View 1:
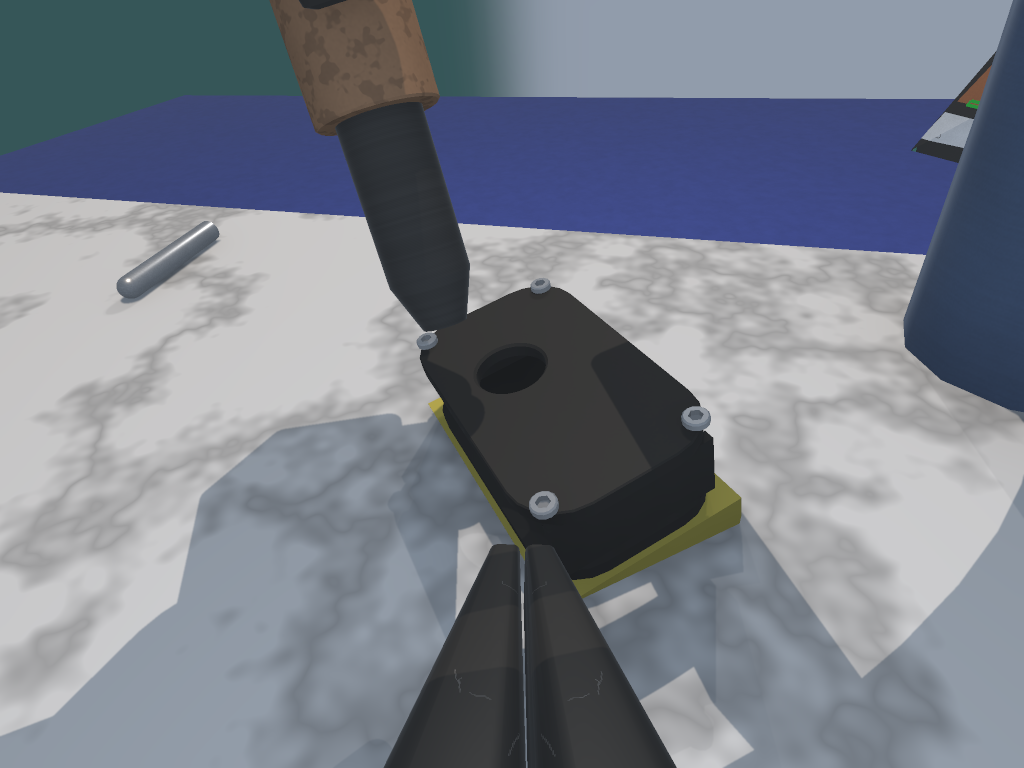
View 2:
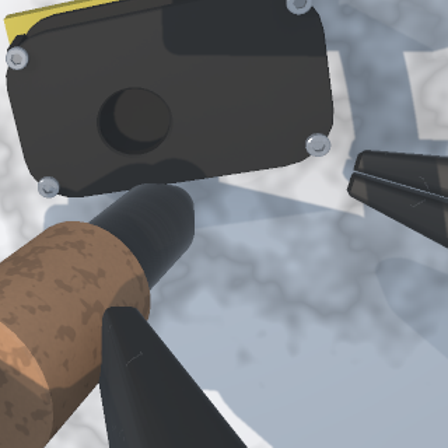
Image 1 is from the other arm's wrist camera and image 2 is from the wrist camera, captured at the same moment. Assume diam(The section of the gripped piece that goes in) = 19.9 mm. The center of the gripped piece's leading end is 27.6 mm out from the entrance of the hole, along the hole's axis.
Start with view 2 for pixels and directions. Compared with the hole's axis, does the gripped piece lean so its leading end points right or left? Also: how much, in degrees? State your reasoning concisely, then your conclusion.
Leading end at (173, 205)
50 mm back along its center line: (83, 288)
If it were straight, that would be at (186, 315)
The difference has a component of 101.6 px left
At about 5.05 px/mm, that's 101.6 / 5.05 = 20.1 mm
Its back end leans asin(20.1 / 50) = 24° that way, so its leading end points right
So: right, 24 degrees

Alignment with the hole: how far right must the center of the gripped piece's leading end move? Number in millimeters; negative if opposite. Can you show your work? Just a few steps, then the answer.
Leading end at (173, 205), hole at (134, 123)
Gap along the axis ≈ 27.6 mm
Pushed straight in, it lands at (169, 164)
Its miss has a component of 32.0 px right
Scale that way ≈ 3.49 px/mm
Offset = 32.0 / 3.49 = 9.2 mm
So: -9.2

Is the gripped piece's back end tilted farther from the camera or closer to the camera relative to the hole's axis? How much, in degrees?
closer, 5 degrees

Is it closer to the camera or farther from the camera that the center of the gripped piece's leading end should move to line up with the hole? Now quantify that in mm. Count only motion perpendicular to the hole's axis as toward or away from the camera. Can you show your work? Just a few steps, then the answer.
View 2: leading end at (173, 205), hole at (134, 123)
View 1: leading end at (445, 324), hole at (510, 367)
Let g be the gap along the axis, d the offset away from view 2's camera, and s the offset to the right in view 2
s ≈ 9.2 mm
In view 2 it looks 21.2 mm out along the axis: 0.33 g + 0.94 d - 0.06 s = 21.2
In view 1 it looks 14.7 mm out along the axis: 0.78 g - 0.09 d - 0.62 s = 14.7
Solving: g = 27.7 mm, d = 13.4 mm
So: closer, 13.4 mm
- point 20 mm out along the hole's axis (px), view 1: (492, 310)
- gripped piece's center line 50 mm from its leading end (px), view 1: (376, 108)
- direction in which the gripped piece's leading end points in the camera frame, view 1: [0.27, 0.92, 0.28]
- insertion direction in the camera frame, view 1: [0.23, 0.73, 0.65]
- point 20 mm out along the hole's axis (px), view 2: (134, 148)
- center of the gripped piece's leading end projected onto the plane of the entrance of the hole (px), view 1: (476, 404)

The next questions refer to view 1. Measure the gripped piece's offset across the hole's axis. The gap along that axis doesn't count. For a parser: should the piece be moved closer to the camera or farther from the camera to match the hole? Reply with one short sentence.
It should be moved farther from the camera.

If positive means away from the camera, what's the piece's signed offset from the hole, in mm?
-10.4 mm
